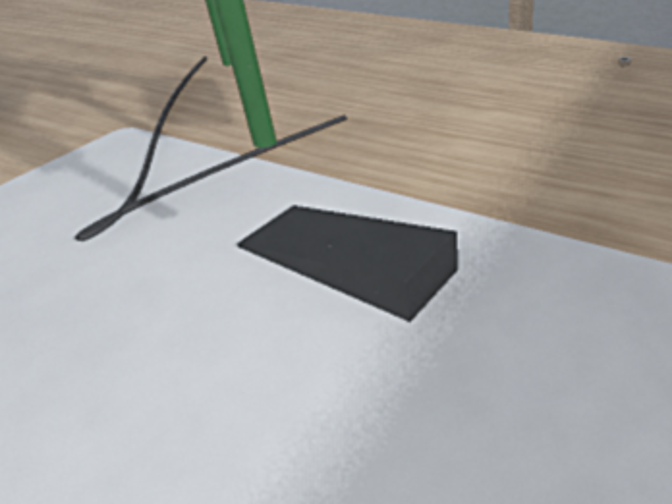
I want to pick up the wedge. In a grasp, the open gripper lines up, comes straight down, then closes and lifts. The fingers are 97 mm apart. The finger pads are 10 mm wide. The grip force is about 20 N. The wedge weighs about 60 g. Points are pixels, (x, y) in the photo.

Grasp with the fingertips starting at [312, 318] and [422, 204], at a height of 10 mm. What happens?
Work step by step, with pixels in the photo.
Way in: clear.
The fingers overlap it by 8 mm from their tips.
Width at the pads: 42 mm
Once gripped, the pads press on it about 5° from head-on.
Weight: about 60 g
Center of mass: [364, 254], 6 mm horizontally from the middle of where it's gripped
The pads can hold that.
Answer: It's held firmly, and lifts cleanly.
